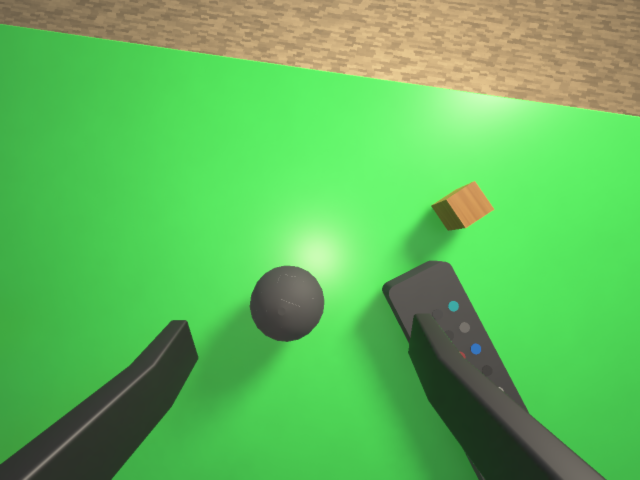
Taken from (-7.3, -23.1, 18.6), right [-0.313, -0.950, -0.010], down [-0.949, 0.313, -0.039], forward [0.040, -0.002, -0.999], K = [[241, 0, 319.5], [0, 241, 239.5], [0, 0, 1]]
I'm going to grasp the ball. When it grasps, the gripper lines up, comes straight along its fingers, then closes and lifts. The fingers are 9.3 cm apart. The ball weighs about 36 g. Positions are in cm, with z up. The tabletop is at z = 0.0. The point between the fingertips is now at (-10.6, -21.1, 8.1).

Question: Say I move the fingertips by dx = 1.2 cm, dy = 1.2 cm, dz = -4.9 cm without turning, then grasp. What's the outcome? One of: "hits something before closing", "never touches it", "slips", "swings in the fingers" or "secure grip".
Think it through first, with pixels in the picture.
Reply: Open fingertips: (211, 299) and (358, 295)
Their height above the table: 3.2 cm
Way in: clear.
The fingers overlap it by 1.9 cm from their tips.
Width at the pads: 4.6 cm
Once gripped, the pads press on it about 10° from head-on.
Weight: about 36 g
Center of mass: (287, 301)
The pads can hold that.
Answer: secure grip

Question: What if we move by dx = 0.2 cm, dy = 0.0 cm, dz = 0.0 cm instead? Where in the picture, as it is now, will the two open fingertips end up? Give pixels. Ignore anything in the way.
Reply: (191, 335) and (408, 329)

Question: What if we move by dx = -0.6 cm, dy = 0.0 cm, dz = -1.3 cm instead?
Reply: (211, 341) and (404, 336)

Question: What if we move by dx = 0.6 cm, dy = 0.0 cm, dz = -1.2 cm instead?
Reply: (202, 319) and (397, 314)

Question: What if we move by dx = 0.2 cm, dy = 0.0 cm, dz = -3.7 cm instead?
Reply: (225, 312) and (386, 308)
